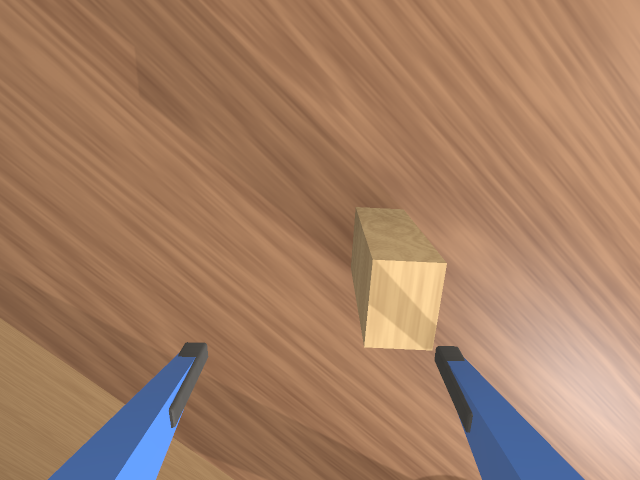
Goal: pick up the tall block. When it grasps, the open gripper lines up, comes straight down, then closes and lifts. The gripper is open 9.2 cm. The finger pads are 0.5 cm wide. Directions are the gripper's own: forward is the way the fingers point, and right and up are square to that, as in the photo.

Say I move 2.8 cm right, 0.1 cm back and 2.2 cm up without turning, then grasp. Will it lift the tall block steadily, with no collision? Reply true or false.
false

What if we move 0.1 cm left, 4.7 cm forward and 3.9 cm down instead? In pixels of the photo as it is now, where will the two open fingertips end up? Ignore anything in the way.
(236, 359) and (402, 362)

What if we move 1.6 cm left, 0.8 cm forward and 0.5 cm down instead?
(176, 348) and (391, 352)

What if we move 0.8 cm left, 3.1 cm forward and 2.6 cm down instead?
(214, 358) and (396, 361)

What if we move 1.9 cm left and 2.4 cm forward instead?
(183, 318) and (380, 321)

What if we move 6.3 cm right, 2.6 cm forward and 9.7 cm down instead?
(349, 473) and (517, 476)

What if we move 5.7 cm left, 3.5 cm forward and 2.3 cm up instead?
(105, 263) and (299, 266)

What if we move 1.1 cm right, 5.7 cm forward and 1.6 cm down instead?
(259, 314) and (423, 317)

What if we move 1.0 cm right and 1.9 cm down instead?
(234, 389) and (452, 392)
